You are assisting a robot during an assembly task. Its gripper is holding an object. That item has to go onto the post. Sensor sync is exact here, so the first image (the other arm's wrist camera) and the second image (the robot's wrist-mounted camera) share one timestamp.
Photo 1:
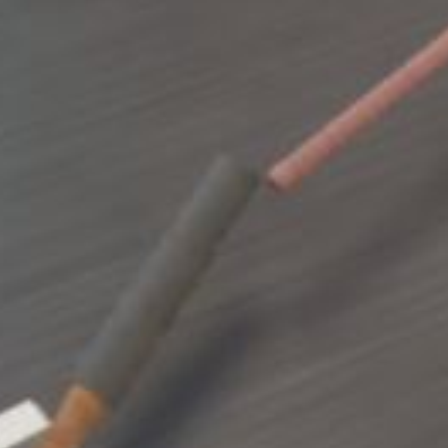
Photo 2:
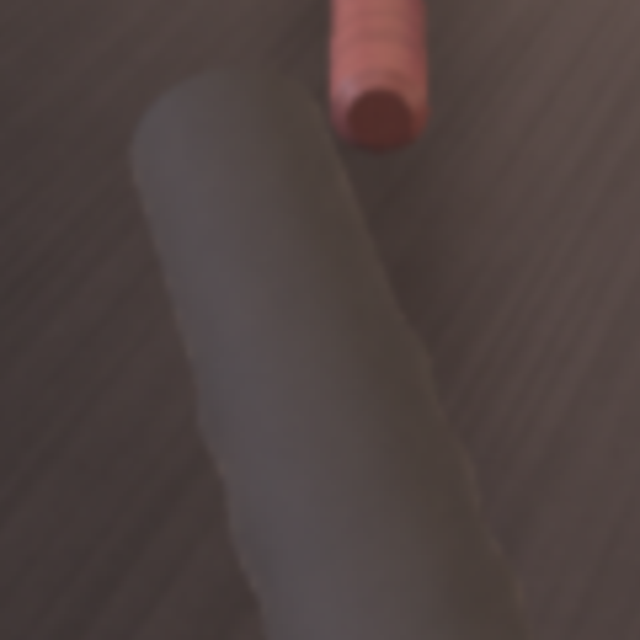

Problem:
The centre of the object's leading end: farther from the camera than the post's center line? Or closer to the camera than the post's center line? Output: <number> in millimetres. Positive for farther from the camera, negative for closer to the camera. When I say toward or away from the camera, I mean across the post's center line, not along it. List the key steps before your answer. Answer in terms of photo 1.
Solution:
Photo 1: leading end at (240, 168), post at (273, 185)
Photo 2: leading end at (227, 141), post at (379, 117)
Let g be the gap along the axis, d the offset away from photo 1's camera, and s the offset downward in photo 1
s ≈ -7.1 mm
In photo 1 it looks 3.1 mm out along the axis: 0.93 g + 0.37 d + 0.01 s = 3.1
In photo 2 it looks 1.2 mm out along the axis: 0.45 g + 0.79 d + 0.41 s = 1.2
Solving: g = 1.7 mm, d = 4.2 mm
Final answer: 4.2

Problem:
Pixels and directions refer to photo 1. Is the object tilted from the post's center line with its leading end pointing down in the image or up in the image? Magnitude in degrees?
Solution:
up, 18°
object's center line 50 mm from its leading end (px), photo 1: (108, 370)
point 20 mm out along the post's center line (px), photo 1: (201, 242)
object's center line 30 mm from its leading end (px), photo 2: (364, 537)
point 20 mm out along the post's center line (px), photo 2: (382, 301)
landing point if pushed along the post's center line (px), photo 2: (228, 127)
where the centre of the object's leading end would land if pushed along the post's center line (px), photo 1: (246, 164)

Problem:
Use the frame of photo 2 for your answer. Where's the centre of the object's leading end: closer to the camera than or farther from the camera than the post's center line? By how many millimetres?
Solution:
farther, 1.0 mm

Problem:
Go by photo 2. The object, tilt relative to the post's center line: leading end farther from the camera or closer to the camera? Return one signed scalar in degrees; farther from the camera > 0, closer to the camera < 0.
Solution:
-11

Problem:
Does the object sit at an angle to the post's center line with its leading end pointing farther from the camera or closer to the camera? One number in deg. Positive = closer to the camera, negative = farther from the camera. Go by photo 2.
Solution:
11

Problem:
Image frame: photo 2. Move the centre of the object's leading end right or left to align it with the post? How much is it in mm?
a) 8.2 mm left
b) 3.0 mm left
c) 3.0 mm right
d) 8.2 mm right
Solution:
d

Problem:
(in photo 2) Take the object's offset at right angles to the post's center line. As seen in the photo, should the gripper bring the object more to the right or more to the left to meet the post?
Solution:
It should bring it more to the right.
